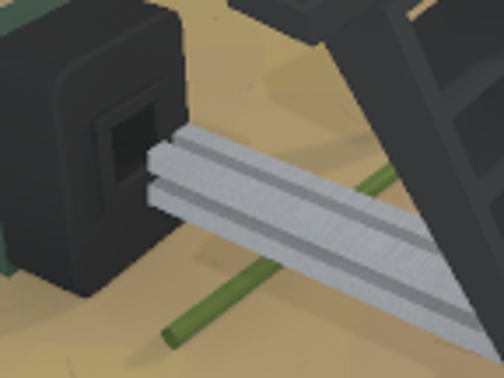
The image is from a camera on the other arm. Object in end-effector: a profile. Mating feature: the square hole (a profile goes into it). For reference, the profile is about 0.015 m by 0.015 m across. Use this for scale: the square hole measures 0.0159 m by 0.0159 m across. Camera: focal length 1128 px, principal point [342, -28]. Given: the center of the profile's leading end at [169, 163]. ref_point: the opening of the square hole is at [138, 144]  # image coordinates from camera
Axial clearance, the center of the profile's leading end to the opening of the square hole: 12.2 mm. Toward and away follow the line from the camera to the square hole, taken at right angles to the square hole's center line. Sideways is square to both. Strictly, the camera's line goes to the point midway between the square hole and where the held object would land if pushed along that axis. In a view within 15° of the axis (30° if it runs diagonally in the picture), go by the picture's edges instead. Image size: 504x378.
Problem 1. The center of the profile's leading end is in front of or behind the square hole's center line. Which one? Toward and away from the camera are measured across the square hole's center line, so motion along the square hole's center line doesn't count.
in front
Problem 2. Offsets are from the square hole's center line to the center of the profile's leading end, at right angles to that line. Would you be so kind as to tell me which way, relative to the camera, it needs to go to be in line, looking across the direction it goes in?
Away from the camera
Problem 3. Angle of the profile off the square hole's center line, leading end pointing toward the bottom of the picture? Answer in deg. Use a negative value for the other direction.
-2
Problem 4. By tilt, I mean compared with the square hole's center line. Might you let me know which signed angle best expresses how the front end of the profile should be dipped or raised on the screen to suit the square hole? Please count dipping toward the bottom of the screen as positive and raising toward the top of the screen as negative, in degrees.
+2°
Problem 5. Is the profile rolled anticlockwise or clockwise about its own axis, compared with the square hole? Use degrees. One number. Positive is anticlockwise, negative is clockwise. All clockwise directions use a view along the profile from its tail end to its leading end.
0
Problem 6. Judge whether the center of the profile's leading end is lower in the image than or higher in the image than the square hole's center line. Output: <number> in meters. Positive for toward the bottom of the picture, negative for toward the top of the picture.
0.002
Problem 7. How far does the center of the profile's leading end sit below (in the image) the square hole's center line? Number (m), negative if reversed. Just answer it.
0.002
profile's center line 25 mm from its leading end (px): [252, 199]
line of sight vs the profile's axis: 57°
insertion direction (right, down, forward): [-0.85, -0.21, 0.48]
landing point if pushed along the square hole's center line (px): [130, 148]
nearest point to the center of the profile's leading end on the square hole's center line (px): [176, 158]
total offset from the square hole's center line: 0.003 m
